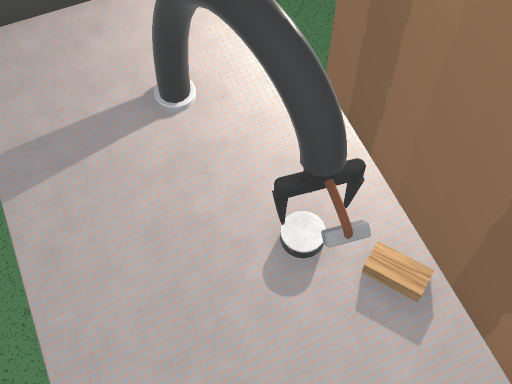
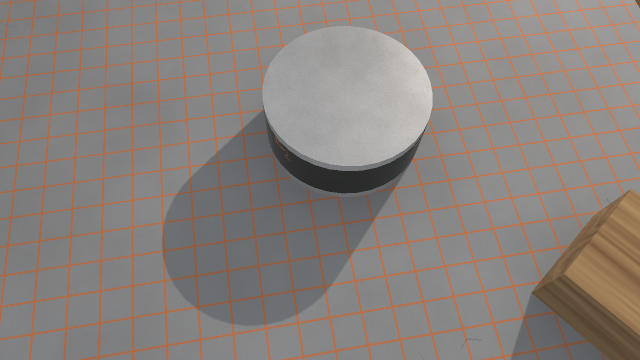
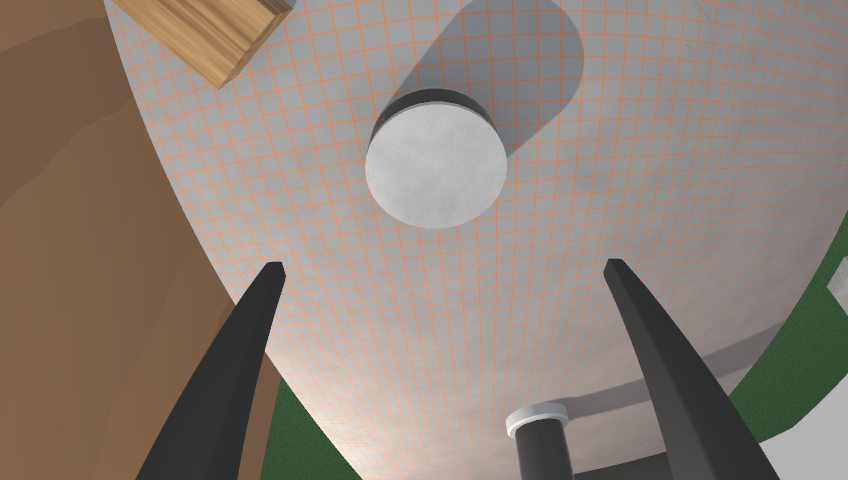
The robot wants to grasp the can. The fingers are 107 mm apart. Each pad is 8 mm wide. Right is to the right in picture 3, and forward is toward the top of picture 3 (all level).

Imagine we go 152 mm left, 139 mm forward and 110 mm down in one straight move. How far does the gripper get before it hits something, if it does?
All the way
